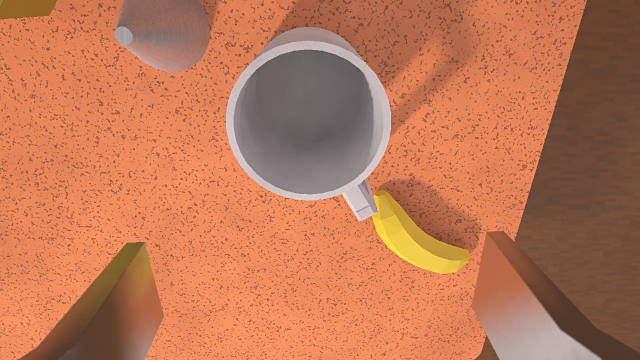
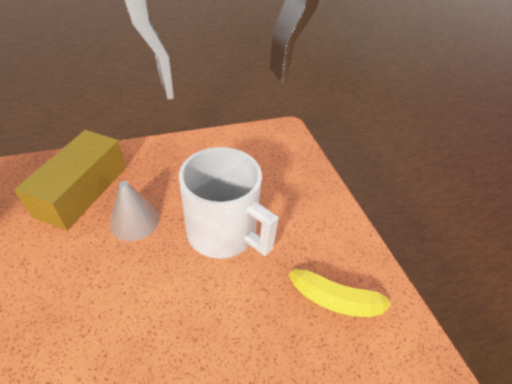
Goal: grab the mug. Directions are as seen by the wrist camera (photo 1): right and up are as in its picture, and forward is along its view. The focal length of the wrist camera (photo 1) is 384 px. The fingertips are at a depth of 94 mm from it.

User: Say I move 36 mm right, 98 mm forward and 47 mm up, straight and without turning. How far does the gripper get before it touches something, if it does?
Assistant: All the way

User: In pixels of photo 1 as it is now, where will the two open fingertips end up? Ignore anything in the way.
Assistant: (311, 134) and (469, 130)

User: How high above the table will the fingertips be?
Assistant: 76 mm

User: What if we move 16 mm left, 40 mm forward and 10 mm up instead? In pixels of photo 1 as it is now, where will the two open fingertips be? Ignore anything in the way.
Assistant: (159, 222) and (387, 215)

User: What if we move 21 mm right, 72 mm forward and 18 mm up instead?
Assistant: (276, 195) and (458, 189)

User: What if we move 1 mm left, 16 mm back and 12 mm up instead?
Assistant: (114, 241) and (502, 230)
